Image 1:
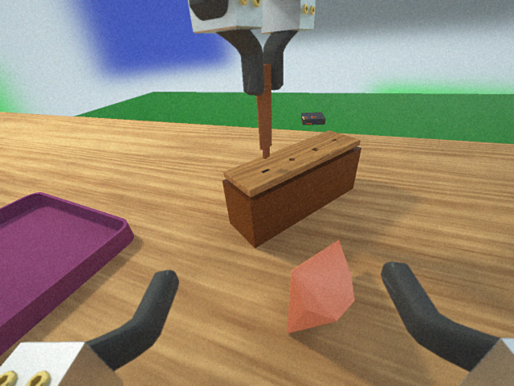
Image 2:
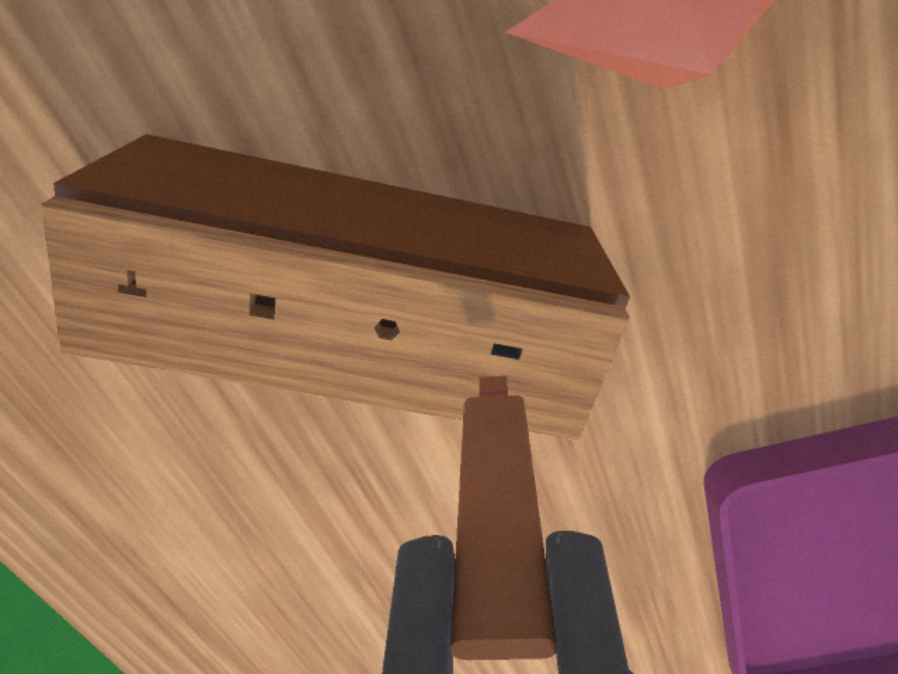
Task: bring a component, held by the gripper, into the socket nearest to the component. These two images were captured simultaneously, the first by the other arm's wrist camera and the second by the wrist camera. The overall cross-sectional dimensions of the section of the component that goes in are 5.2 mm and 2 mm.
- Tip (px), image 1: (266, 157)
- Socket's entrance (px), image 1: (265, 170)
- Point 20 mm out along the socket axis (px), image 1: (264, 141)
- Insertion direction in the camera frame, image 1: [0.07, 0.82, 0.57]
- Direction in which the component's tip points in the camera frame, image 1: [0.06, 0.84, 0.53]
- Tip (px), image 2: (493, 380)
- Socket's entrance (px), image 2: (506, 351)
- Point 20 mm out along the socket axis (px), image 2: (516, 414)
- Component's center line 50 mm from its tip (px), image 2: (502, 630)
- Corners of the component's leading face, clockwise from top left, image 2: (478, 377), (506, 375), (507, 384), (479, 385)
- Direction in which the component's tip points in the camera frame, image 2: [0.04, -0.53, 0.85]
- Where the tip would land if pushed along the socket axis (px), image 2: (490, 357)
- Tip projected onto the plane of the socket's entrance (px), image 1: (267, 168)

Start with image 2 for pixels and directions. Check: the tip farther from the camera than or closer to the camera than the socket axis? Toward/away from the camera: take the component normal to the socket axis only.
Farther

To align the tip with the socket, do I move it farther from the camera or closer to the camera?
Closer

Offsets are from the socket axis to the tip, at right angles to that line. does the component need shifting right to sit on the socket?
yes

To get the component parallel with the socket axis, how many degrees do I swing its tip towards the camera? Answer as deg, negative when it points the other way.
-1.0

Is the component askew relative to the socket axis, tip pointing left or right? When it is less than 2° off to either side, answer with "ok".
Right

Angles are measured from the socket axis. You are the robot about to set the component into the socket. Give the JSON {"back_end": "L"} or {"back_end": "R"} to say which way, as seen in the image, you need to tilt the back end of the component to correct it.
{"back_end": "R"}

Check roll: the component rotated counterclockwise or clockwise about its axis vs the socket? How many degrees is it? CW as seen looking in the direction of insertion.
Counterclockwise, 17.7°

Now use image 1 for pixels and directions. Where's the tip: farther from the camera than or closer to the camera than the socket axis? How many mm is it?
Farther, 3.3 mm

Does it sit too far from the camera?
Yes.
